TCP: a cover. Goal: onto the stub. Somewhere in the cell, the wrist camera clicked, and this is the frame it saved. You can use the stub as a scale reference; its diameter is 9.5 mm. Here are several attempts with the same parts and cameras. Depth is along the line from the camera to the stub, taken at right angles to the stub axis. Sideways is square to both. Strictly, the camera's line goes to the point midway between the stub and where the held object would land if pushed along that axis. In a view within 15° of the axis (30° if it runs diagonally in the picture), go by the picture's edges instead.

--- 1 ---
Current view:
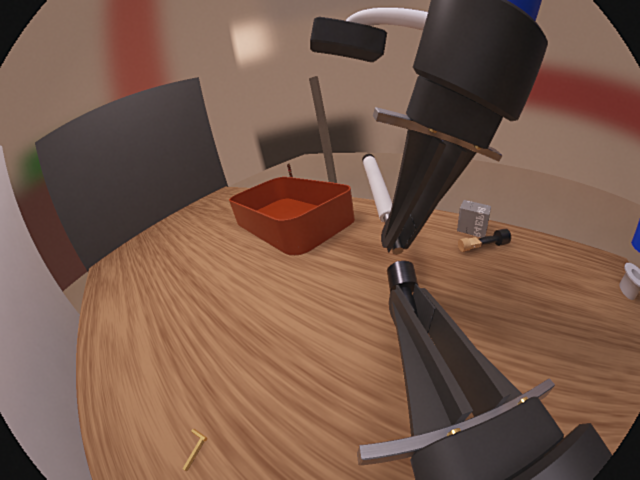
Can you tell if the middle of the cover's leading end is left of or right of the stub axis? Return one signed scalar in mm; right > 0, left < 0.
-1.7
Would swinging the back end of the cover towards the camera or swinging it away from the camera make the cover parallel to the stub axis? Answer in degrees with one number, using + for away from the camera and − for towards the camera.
+2
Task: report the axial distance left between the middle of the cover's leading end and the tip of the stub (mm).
17.2 mm

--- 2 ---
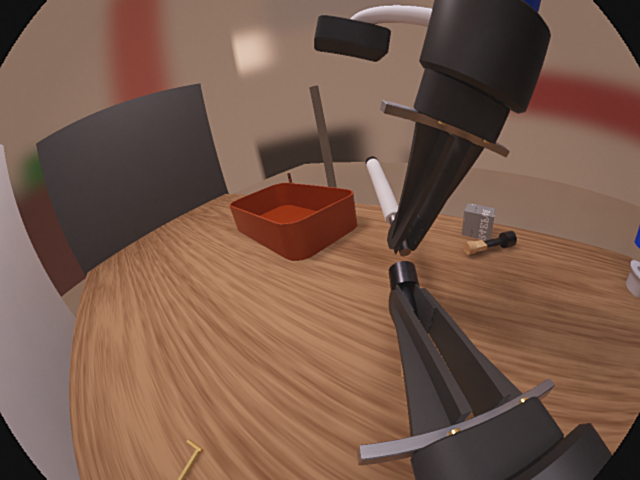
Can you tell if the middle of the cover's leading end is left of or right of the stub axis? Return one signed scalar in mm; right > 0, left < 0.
-6.3
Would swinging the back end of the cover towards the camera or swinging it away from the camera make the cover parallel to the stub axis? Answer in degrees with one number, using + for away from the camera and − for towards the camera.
+3
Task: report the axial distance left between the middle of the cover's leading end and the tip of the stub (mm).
11.2 mm
